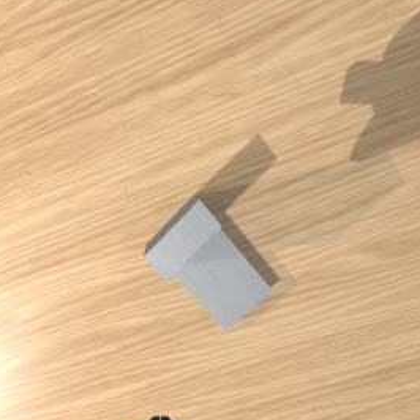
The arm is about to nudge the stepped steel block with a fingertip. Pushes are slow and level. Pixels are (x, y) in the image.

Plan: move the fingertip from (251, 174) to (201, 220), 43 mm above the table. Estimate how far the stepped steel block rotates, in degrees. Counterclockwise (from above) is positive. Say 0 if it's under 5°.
12
